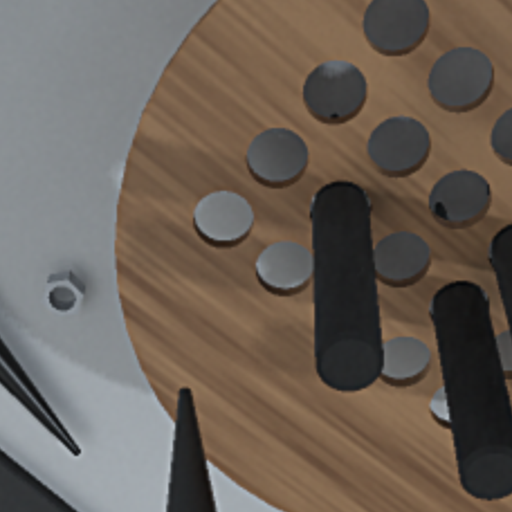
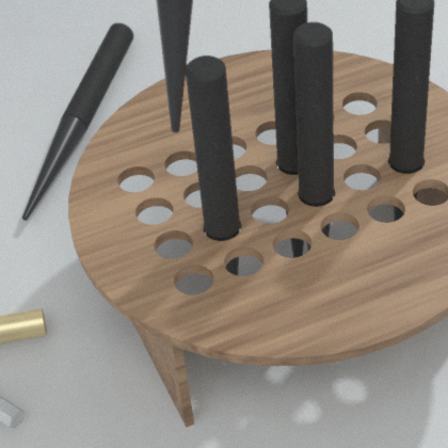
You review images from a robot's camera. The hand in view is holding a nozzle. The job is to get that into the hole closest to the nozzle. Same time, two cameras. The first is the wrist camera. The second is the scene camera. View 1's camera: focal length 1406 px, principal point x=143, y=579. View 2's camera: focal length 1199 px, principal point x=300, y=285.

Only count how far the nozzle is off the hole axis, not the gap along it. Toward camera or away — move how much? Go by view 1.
4 mm toward the camera.
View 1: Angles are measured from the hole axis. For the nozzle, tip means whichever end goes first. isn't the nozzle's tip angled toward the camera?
yes
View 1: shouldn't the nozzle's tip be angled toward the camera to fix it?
no
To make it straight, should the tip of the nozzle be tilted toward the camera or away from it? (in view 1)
The tip should be tilted 3° away from the camera.
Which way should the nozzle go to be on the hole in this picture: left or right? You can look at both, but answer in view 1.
right
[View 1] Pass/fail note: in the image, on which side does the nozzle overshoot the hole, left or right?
Left
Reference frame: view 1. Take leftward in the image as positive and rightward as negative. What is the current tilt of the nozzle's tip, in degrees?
6°
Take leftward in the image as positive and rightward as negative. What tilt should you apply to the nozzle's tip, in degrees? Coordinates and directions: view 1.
-6°
